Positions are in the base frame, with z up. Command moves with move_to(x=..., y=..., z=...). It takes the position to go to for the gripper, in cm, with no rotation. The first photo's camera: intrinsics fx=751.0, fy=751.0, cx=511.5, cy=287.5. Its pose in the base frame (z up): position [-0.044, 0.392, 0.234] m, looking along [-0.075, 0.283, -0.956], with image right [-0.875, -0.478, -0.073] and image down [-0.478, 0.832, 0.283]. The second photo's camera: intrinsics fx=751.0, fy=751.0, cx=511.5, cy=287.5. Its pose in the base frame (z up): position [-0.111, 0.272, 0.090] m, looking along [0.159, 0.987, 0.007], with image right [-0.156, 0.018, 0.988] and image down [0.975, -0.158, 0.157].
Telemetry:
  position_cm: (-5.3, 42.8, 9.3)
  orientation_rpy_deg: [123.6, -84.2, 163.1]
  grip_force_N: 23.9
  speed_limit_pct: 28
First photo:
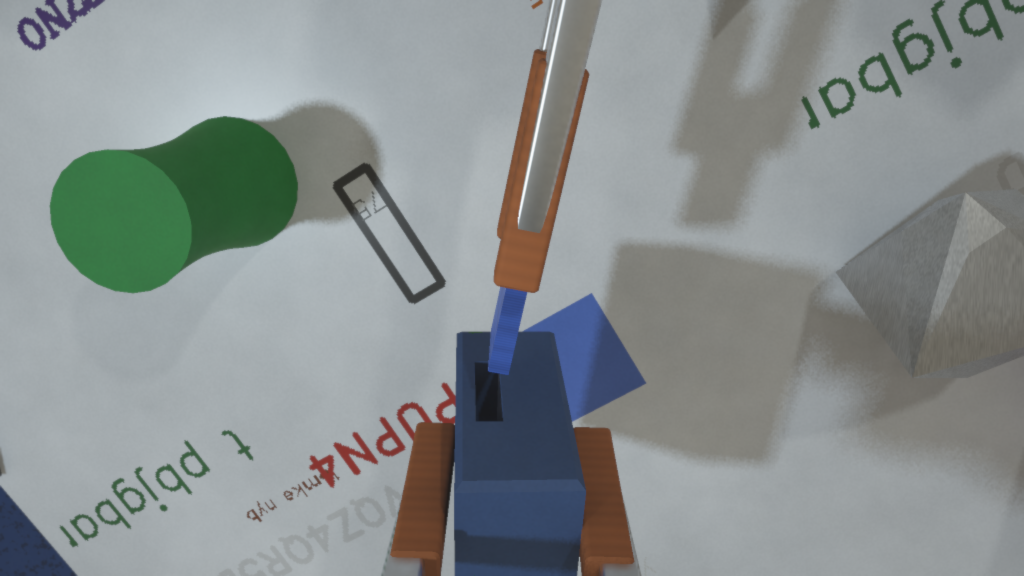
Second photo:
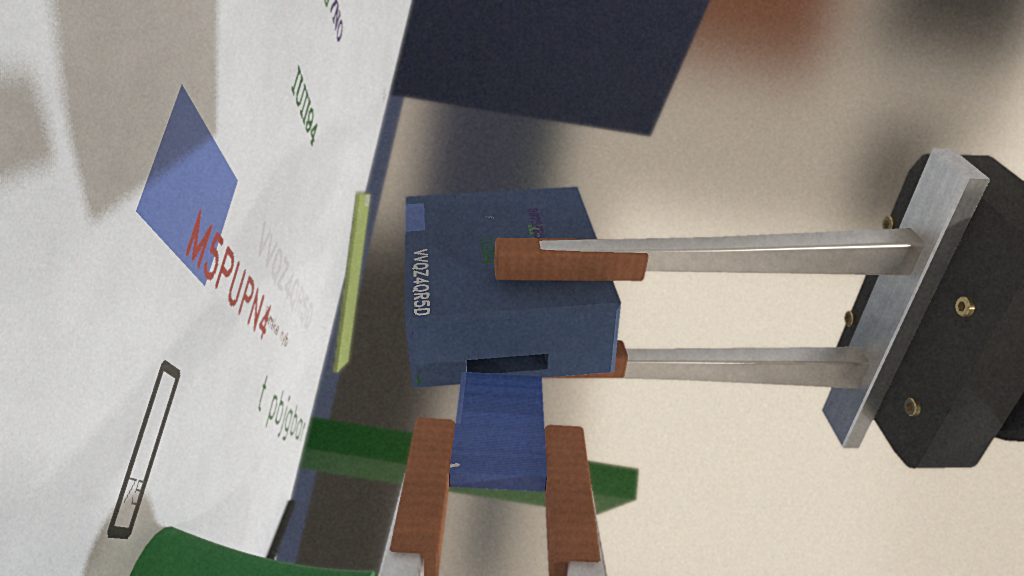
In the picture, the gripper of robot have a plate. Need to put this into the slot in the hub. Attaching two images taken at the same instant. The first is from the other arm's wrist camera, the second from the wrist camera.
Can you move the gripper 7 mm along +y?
move_to(x=-5.3, y=43.5, z=9.3)

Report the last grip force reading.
23.9 N
